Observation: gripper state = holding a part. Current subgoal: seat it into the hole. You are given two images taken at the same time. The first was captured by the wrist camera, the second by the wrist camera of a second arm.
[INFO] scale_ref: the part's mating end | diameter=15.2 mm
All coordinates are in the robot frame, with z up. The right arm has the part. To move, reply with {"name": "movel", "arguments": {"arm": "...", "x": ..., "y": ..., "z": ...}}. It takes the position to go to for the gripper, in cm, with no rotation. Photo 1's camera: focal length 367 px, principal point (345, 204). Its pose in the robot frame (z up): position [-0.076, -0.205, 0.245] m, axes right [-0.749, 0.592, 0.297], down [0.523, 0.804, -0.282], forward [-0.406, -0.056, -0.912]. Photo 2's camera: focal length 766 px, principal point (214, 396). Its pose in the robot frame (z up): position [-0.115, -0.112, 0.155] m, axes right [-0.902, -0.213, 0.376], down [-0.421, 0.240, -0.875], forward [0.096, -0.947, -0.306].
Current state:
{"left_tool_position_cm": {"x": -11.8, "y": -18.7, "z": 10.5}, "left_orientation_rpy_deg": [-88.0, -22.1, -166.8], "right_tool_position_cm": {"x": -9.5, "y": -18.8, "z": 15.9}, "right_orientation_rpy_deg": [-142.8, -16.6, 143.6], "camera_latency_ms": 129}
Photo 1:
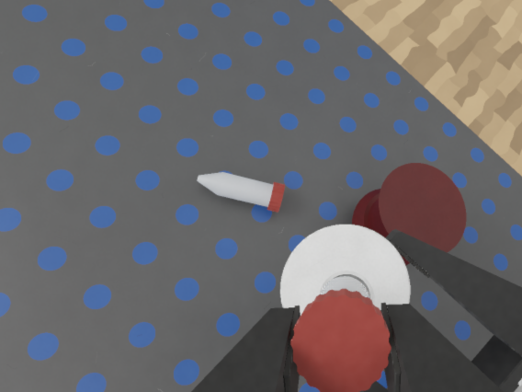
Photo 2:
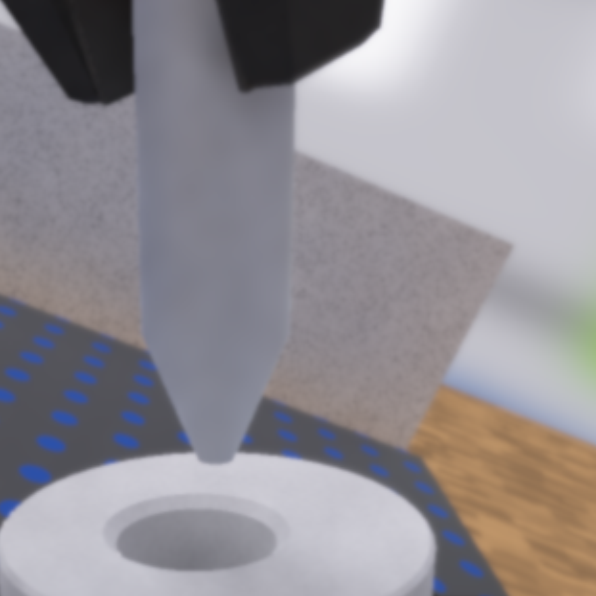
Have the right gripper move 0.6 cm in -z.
{"name": "movel", "arguments": {"arm": "right", "x": -9.5, "y": -18.8, "z": 15.3}}
